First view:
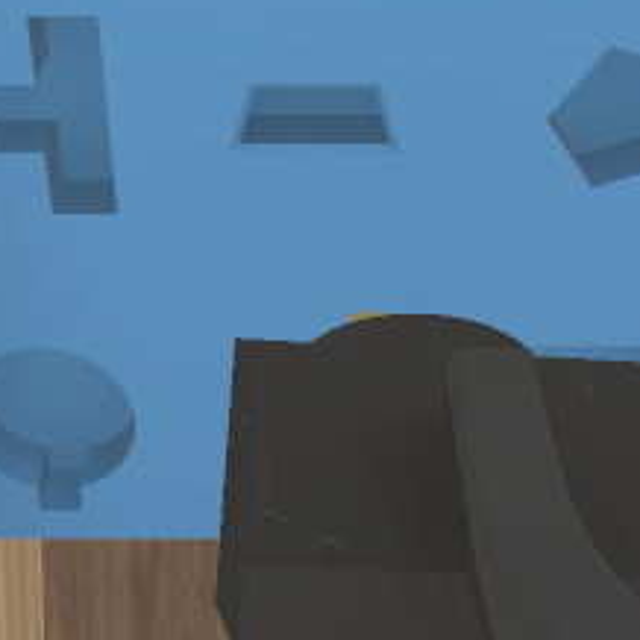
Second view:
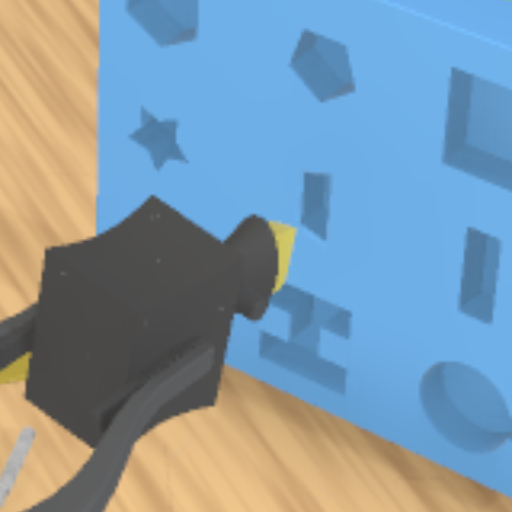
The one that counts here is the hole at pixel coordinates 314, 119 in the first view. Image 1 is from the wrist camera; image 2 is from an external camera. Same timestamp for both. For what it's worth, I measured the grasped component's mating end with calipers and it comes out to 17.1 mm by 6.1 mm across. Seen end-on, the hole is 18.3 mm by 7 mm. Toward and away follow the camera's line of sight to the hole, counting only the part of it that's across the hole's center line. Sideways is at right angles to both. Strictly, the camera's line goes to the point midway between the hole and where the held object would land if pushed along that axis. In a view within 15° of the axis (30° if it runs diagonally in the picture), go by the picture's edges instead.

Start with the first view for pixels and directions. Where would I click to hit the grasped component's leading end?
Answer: (406, 336)
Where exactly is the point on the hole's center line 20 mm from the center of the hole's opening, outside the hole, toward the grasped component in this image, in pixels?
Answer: (315, 194)
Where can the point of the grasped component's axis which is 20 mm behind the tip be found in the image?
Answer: (434, 426)
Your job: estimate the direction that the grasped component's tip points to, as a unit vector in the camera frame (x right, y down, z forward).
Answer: [-0.07, -0.52, 0.85]
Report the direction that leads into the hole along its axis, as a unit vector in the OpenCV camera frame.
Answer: [0.00, -0.61, 0.79]
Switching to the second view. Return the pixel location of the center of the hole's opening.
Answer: (313, 205)
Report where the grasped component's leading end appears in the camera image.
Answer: (282, 248)
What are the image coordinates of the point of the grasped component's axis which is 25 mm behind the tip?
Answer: (204, 290)
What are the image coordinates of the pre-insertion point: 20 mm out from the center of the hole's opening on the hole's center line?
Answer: (262, 245)
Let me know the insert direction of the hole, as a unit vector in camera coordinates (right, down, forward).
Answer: [0.65, -0.49, 0.58]
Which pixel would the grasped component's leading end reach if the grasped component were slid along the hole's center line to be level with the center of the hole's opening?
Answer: (359, 188)
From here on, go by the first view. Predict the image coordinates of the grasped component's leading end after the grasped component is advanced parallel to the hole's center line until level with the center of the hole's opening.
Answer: (392, 209)
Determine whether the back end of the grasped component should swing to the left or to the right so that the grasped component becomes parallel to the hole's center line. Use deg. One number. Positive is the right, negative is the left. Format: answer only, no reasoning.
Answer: -4
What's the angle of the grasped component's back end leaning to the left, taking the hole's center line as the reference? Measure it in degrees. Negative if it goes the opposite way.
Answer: -4
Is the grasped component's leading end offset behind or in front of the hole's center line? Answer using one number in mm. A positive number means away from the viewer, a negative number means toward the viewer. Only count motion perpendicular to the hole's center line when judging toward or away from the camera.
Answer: +13
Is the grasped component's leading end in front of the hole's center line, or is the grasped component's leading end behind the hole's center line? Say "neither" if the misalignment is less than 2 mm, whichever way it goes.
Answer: behind
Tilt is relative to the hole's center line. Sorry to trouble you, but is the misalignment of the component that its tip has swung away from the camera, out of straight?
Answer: Yes
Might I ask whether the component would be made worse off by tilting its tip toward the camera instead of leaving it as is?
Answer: No
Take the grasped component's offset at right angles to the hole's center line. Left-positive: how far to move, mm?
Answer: 9 mm
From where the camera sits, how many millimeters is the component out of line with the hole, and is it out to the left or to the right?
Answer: 9 mm, to the right
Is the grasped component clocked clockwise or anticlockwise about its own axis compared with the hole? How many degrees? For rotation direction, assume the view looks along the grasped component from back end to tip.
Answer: 6° clockwise
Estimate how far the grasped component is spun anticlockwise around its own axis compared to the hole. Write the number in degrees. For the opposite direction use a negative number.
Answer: -6
